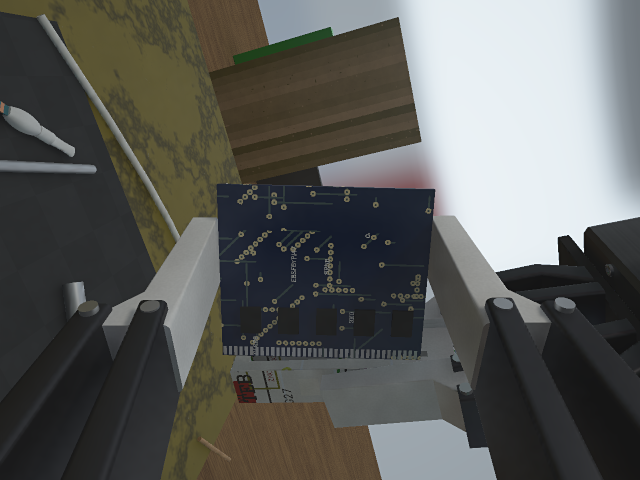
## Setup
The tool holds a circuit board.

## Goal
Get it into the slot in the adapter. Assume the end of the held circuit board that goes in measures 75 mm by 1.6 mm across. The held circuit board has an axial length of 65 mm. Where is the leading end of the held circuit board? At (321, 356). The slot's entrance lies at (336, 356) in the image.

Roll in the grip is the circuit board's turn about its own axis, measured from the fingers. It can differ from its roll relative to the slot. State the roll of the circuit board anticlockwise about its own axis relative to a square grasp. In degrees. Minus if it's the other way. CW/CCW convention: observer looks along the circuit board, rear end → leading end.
-1
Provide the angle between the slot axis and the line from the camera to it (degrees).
48 degrees
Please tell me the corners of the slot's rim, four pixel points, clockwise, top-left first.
(251, 355), (426, 350), (427, 356), (249, 361)
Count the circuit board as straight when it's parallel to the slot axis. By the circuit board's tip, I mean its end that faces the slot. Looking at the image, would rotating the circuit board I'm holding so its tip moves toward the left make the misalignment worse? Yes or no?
Yes
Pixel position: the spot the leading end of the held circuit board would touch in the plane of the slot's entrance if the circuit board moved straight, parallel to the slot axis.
(326, 387)
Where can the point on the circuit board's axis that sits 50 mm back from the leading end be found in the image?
(324, 229)
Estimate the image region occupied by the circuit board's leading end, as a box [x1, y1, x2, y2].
[226, 353, 415, 360]
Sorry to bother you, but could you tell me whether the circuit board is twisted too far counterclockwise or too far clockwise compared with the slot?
Counterclockwise
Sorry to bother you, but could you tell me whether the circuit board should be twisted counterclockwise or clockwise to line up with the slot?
Clockwise
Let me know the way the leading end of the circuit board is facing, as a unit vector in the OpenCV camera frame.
[-0.02, 0.97, 0.26]
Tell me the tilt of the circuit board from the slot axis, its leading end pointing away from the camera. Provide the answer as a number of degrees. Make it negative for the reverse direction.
-12
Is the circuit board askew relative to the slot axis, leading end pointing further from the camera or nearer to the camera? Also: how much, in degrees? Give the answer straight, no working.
Nearer, 12 degrees
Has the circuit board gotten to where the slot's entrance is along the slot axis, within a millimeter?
No
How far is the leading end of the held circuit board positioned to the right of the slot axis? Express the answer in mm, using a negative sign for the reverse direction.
-6
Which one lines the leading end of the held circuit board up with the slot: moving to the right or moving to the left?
Right
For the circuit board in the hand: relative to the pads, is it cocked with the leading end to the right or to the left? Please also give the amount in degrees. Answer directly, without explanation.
Left, 2 degrees
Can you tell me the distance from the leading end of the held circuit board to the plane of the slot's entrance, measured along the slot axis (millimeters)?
16 mm
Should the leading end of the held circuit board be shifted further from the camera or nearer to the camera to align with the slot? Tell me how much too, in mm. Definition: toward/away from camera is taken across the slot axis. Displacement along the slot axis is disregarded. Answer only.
Further, 16 mm
